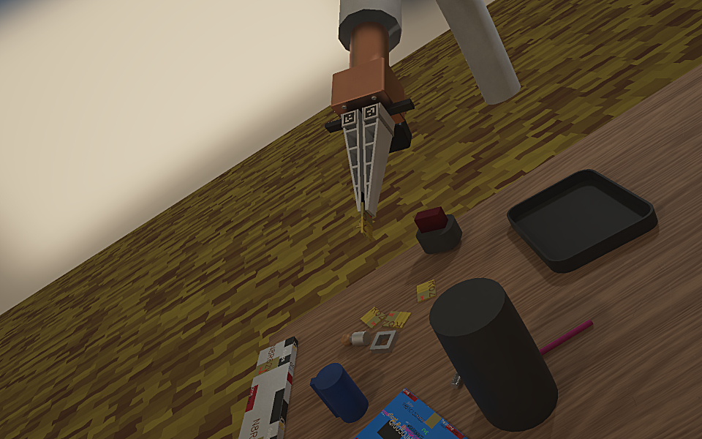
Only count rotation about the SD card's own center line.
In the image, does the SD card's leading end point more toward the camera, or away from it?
Toward
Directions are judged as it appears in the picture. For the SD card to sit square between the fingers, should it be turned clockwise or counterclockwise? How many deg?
4° counterclockwise
